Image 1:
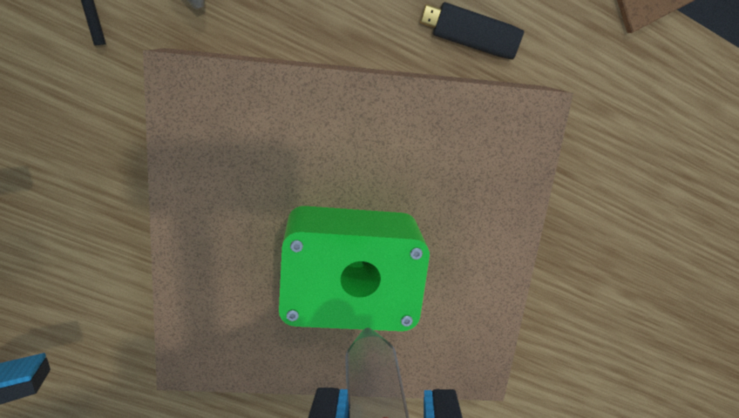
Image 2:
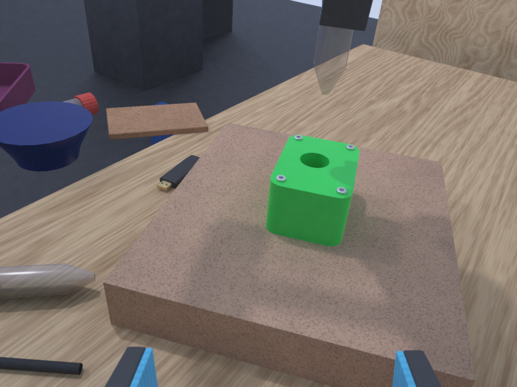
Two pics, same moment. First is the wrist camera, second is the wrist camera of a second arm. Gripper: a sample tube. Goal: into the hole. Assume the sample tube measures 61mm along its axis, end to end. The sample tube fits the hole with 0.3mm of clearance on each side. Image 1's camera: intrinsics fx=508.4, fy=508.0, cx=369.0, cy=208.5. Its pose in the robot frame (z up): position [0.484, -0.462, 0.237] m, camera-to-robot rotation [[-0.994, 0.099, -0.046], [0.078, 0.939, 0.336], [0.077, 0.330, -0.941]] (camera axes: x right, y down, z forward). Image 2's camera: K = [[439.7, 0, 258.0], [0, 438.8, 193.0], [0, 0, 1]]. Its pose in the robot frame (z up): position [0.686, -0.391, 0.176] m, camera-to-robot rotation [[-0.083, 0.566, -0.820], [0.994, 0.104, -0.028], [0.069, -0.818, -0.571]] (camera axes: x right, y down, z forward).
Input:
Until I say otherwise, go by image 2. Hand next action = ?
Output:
It's lined up and straight, so push it straight in.
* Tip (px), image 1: (367, 332)
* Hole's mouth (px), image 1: (360, 279)
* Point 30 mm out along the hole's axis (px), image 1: (366, 320)
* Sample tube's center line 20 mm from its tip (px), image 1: (372, 371)
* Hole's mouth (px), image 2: (314, 160)
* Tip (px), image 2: (325, 93)
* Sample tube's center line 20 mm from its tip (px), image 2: (332, 52)
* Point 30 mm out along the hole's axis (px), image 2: (323, 107)
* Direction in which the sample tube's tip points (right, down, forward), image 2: [-0.07, 0.82, 0.57]
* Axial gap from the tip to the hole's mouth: 37.5 mm
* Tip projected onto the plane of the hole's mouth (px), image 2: (314, 160)
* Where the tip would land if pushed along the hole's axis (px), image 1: (360, 279)
